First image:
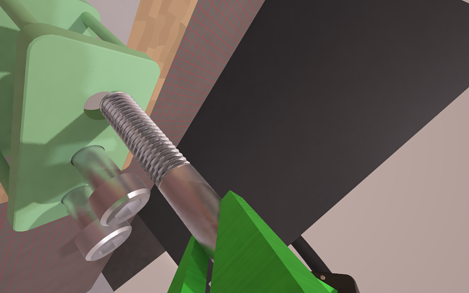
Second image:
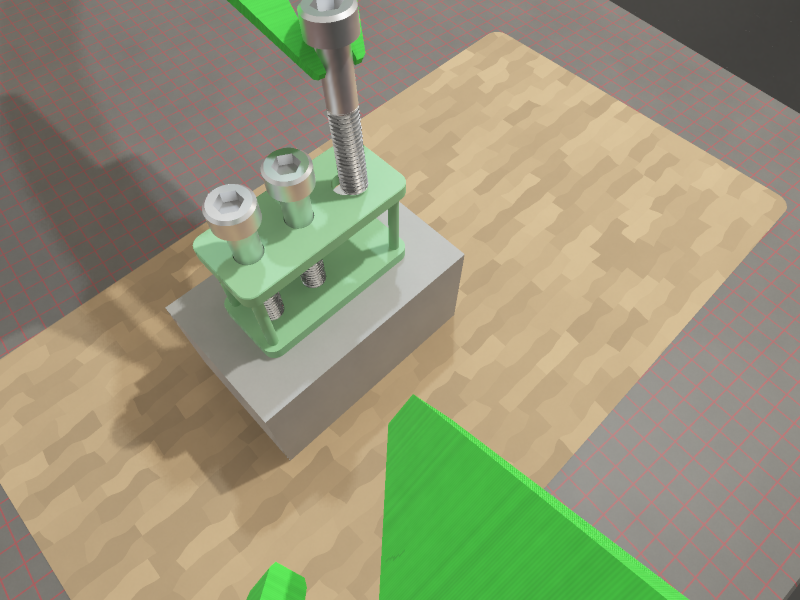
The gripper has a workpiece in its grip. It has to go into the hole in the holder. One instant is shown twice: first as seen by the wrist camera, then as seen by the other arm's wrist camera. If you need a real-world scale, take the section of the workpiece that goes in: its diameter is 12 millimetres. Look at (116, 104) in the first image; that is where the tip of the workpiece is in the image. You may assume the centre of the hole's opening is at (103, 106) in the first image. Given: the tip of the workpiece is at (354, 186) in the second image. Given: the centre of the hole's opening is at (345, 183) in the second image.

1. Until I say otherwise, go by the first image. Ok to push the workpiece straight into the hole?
No. Tilt the workpiece's tail end 3° right and 5° away from the camera, pivoting on its tip. Shift the workpiece 3.8 mm left and 1.9 mm towards the camera. Then push it straight in.
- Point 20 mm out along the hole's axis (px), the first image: (135, 142)
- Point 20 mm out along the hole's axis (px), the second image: (341, 148)
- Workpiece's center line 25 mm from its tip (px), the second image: (347, 137)
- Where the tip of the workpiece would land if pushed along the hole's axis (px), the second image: (354, 187)
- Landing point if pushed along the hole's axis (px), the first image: (115, 103)
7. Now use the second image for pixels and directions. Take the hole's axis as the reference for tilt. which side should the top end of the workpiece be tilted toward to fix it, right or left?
right
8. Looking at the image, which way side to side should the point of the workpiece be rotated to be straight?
Left
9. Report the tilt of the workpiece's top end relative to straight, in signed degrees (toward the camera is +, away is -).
-5°
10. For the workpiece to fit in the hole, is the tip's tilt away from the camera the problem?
No
